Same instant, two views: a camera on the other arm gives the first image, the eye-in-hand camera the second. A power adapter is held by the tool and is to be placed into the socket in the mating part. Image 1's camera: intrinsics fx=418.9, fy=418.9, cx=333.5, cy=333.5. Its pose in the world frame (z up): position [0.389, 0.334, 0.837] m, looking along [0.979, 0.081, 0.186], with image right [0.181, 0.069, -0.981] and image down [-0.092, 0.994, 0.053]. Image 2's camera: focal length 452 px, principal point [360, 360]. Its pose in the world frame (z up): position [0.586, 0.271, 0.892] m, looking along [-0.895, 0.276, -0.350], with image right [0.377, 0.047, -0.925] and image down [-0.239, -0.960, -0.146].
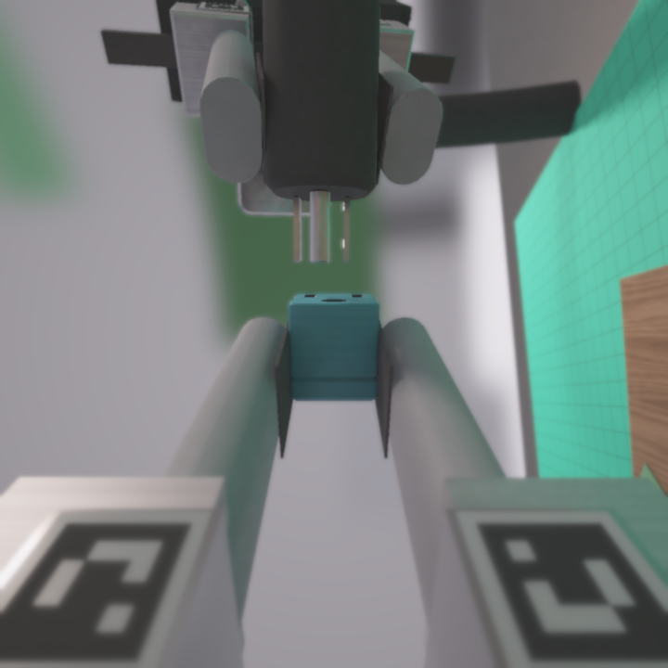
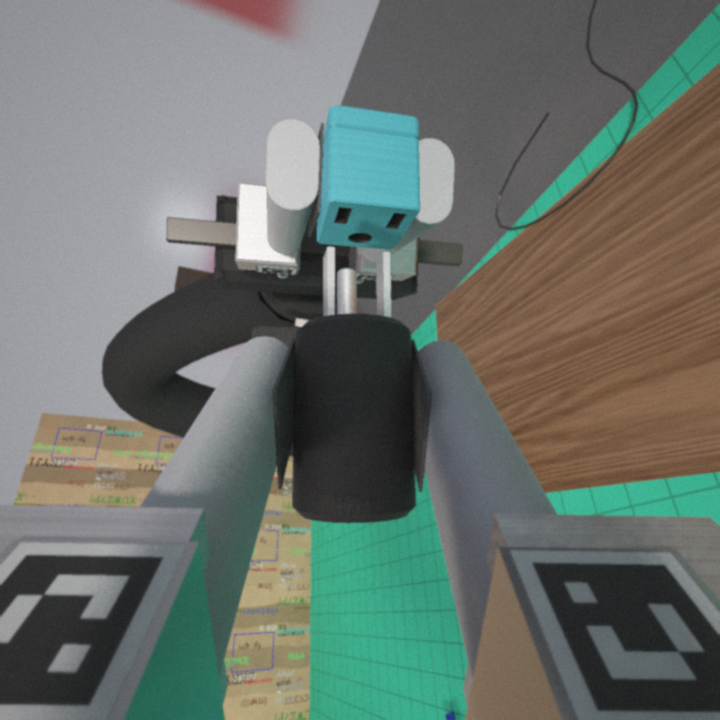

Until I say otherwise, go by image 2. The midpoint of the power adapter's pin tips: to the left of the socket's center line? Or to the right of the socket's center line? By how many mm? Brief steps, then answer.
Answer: Tip at [351, 262], socket at [364, 228]
Gap along the axis ≈ 9.0 mm
Pushed straight in, it lands at [351, 227]
Its miss has a component of 13.1 px left
Scale that way ≈ 4.09 px/mm
Offset = 13.1 / 4.09 = 3.2 mm
Answer: Left, 3.2 mm
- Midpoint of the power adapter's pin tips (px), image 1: [321, 262]
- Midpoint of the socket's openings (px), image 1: [334, 298]
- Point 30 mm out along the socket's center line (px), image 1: [334, 174]
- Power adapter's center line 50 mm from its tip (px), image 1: [321, 42]
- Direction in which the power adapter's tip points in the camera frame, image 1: [-0.01, 0.98, 0.17]
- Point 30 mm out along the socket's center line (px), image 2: [364, 348]
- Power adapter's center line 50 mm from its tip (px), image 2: [352, 475]
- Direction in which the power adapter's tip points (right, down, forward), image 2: [-0.01, -0.99, 0.17]
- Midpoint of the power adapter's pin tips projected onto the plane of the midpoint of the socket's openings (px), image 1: [321, 298]

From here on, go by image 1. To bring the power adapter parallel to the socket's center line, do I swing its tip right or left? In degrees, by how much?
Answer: Right, 1°
